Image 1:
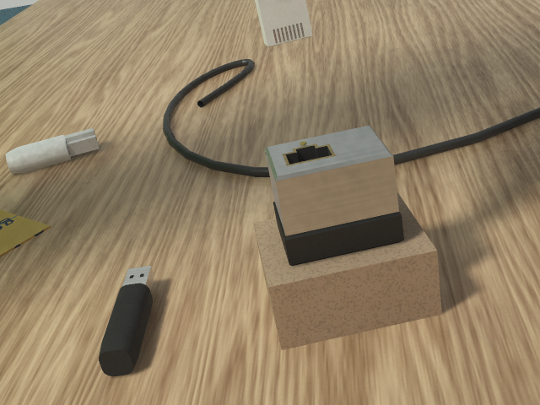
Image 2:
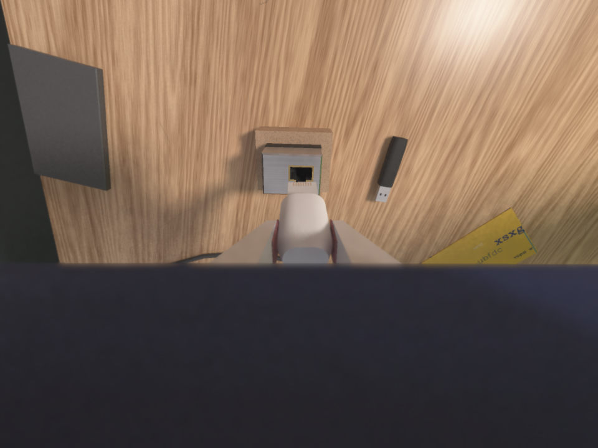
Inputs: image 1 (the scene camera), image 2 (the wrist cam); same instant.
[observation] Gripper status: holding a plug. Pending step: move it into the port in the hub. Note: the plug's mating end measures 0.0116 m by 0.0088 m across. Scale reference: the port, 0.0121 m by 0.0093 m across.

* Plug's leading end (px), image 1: [288, 40]
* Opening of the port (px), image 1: [308, 155]
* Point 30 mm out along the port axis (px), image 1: [291, 50]
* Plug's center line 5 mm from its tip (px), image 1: [284, 20]
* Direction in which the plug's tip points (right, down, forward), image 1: [0.22, 0.91, 0.35]
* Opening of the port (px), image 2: [301, 173]
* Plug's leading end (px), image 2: [302, 189]
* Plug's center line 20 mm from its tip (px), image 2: [303, 213]
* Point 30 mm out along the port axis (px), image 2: [300, 192]
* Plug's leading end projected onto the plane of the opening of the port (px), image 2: [302, 168]
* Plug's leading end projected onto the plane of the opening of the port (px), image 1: [307, 159]
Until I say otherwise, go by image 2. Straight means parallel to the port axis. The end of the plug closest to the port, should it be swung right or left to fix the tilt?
It should be swung right.
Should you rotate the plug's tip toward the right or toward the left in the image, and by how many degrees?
Toward the right, 2°
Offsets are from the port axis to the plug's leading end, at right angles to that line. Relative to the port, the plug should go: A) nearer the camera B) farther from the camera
B
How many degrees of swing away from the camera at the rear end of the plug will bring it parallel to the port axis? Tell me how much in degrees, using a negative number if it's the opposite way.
-7
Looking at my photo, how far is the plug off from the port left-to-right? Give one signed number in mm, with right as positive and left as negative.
+0.8 mm
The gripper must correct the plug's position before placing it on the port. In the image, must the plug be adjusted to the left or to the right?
To the left
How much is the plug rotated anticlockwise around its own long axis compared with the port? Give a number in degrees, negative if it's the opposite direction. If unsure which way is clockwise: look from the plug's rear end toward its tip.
2
